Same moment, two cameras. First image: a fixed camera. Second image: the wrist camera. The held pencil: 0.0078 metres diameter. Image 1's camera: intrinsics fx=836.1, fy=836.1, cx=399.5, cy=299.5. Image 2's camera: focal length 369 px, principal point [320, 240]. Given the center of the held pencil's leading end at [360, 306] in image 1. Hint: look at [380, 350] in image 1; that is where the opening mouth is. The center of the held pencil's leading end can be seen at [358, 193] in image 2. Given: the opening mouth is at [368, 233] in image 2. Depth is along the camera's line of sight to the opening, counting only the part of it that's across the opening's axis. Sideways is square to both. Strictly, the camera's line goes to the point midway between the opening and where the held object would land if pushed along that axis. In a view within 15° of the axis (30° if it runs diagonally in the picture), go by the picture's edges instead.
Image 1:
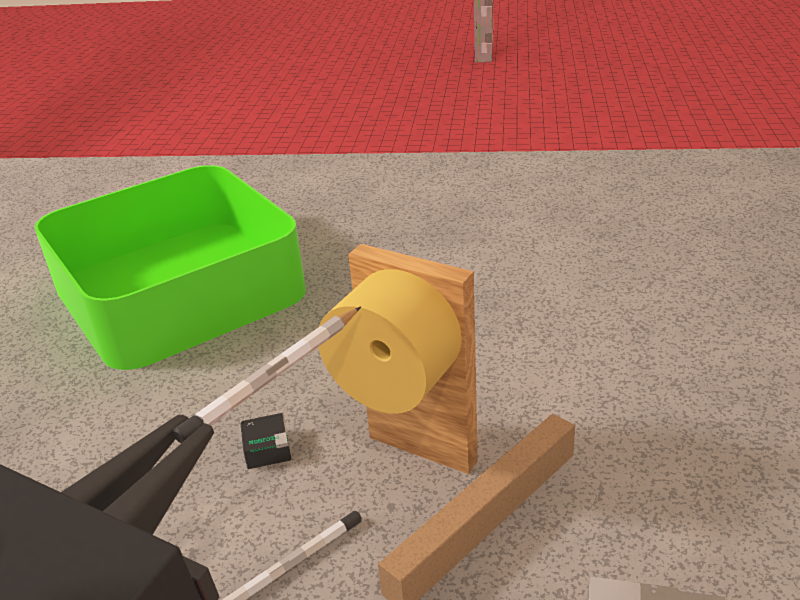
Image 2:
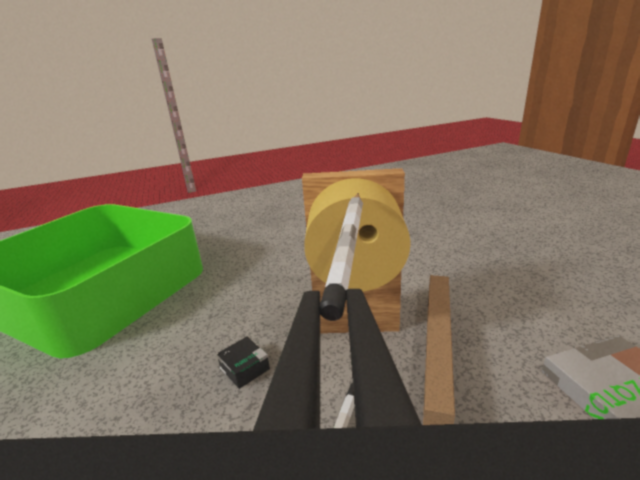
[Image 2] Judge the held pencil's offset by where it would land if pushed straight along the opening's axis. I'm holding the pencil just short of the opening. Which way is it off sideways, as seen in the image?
Left.
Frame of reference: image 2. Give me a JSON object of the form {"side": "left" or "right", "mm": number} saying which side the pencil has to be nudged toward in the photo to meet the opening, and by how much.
{"side": "right", "mm": 1.9}
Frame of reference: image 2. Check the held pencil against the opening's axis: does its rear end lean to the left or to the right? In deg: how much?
6.8 degrees left
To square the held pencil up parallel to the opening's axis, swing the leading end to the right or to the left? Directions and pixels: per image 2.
left
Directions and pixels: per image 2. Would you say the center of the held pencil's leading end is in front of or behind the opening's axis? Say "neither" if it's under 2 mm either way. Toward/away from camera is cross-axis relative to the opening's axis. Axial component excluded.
in front
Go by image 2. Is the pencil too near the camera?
Yes
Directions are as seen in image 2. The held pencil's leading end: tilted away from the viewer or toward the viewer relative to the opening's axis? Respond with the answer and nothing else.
away
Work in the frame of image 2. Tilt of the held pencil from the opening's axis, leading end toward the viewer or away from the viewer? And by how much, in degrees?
2.3 degrees away
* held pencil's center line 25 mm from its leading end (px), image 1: [327, 330]
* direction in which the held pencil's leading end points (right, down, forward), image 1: [0.61, -0.45, 0.65]
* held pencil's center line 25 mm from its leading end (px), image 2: [354, 208]
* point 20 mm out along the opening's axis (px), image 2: [370, 248]
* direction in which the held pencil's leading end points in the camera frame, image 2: [0.16, -0.42, 0.89]
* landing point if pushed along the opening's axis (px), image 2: [357, 190]
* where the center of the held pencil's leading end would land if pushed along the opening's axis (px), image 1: [365, 302]
